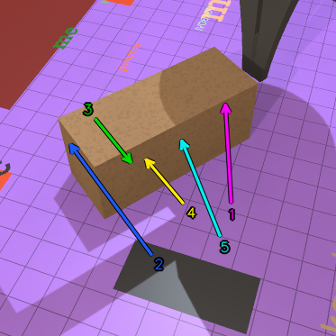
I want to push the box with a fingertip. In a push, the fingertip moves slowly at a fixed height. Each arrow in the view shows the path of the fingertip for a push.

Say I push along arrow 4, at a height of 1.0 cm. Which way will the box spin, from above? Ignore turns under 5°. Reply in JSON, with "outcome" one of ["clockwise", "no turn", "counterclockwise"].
{"outcome": "clockwise"}
